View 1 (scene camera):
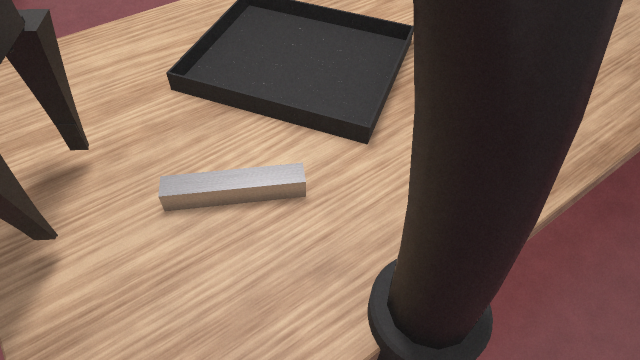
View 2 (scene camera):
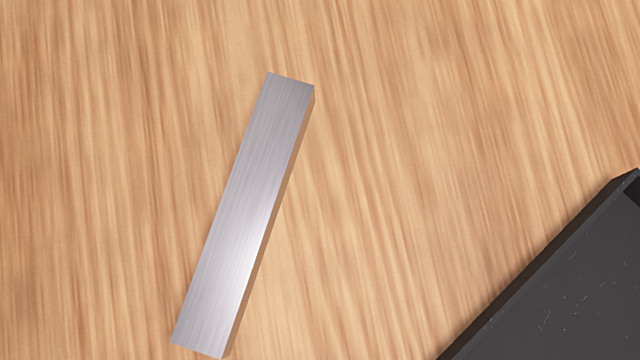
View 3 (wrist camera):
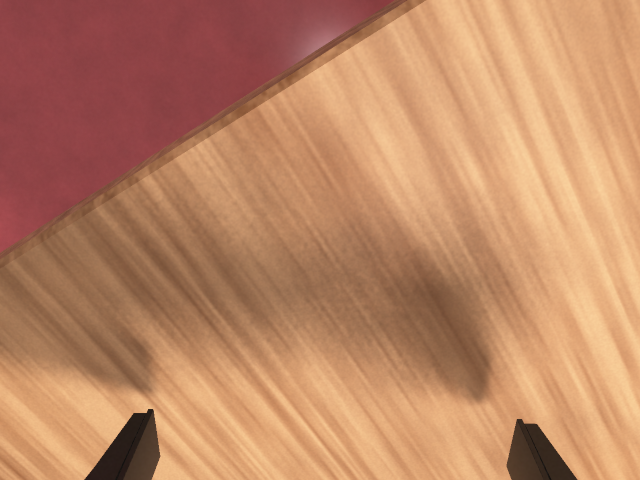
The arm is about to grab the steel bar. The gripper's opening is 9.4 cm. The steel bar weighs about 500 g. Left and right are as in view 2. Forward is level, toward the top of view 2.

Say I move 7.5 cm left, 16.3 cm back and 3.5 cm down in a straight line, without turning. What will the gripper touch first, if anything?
The table
